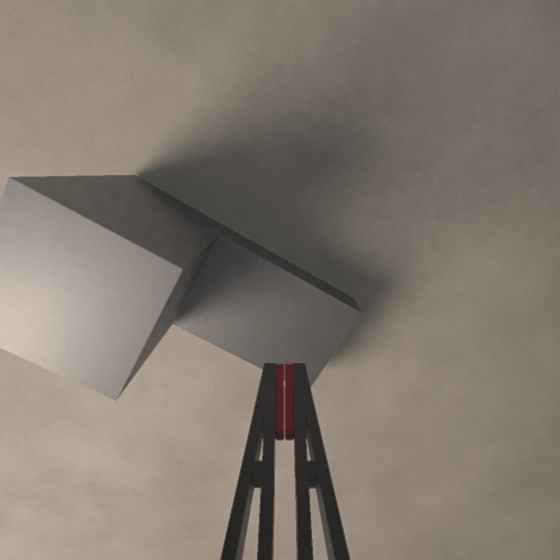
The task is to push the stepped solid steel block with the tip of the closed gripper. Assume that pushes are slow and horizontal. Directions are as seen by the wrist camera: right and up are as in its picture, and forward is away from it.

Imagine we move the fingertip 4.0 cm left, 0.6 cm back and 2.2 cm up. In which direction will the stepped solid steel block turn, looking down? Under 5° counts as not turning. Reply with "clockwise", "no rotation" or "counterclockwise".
no rotation

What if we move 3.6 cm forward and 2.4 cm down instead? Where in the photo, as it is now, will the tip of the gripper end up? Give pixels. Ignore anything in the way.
(283, 403)
